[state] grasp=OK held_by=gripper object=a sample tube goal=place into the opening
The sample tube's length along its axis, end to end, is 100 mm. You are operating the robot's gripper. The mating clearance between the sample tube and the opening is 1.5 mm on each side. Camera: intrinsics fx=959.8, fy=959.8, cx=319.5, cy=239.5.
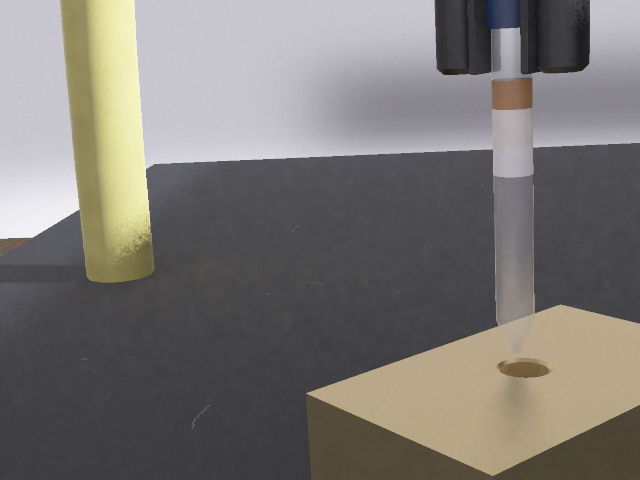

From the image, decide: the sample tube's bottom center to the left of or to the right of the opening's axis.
left
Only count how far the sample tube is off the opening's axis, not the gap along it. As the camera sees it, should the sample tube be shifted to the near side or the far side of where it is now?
the near side
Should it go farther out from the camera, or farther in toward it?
Farther in toward the camera, 2.9 mm.
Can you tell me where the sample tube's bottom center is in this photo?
(515, 351)
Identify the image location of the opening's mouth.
(524, 367)
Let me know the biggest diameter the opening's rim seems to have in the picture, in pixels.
50 px
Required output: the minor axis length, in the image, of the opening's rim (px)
18 px
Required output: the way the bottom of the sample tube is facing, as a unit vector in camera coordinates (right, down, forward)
[0.06, 0.97, 0.22]
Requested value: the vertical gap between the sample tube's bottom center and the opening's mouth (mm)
3.5 mm
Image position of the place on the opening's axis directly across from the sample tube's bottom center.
(524, 355)
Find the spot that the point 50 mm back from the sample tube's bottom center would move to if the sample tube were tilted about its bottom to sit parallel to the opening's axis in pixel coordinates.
(513, 171)
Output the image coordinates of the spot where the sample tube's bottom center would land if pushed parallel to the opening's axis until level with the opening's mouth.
(515, 363)
